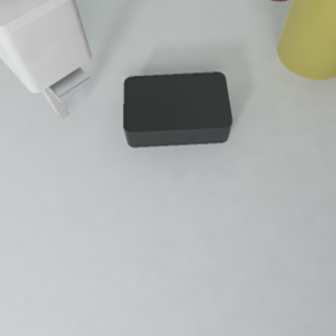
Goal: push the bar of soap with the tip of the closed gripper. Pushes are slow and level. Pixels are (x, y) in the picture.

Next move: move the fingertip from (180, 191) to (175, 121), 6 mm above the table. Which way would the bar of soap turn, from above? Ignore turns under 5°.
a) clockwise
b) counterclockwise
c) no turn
c
